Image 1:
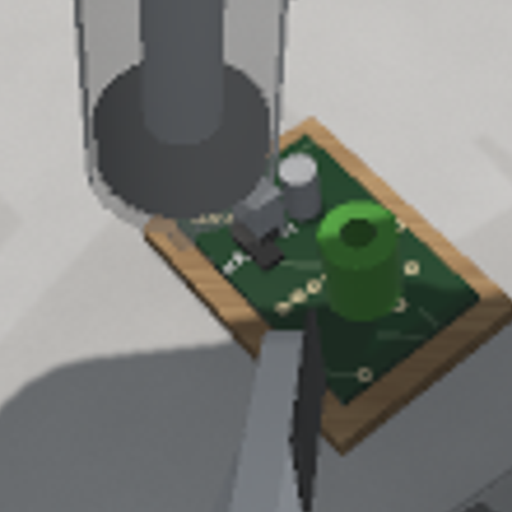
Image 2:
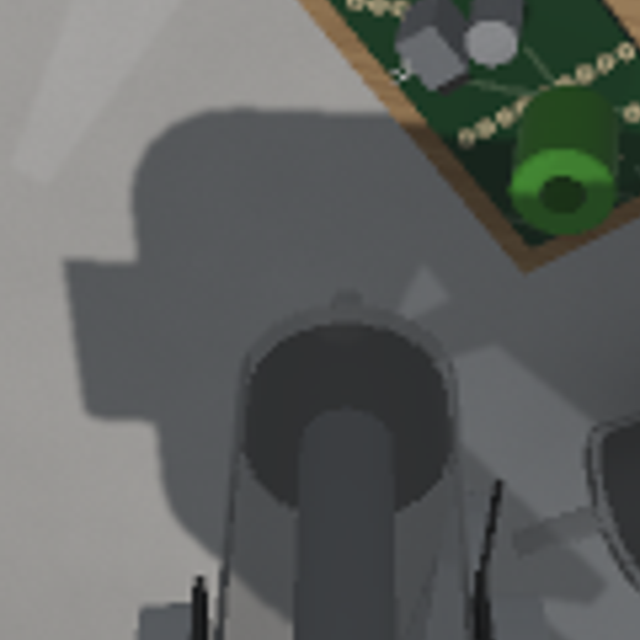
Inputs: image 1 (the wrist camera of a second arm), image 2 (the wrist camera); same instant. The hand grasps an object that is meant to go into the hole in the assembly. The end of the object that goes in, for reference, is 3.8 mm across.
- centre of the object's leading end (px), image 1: (183, 240)
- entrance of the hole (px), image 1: (358, 232)
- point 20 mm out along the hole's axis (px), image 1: (347, 135)
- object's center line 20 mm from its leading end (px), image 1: (183, 130)
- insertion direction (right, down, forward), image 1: [0.01, 0.70, 0.72]
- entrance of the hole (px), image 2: (562, 195)
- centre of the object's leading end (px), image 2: (348, 301)
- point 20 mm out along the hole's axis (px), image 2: (550, 314)
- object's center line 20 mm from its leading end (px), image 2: (346, 428)
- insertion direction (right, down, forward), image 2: [0.19, -0.58, 0.80]
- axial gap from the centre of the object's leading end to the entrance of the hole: 11.4 mm
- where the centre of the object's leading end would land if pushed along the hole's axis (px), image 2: (364, 236)
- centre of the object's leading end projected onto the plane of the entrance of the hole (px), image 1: (197, 293)
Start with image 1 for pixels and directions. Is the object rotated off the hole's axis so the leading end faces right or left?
left
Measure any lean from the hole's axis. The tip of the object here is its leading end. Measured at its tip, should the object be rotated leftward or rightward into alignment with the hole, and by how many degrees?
Rightward, 9°
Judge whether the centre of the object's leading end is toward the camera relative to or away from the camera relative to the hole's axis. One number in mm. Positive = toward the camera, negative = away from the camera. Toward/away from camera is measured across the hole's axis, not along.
+4.4
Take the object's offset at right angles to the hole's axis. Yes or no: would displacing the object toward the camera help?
No
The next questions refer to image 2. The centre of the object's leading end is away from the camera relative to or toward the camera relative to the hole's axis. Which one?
away
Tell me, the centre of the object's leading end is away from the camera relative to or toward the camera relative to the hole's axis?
away
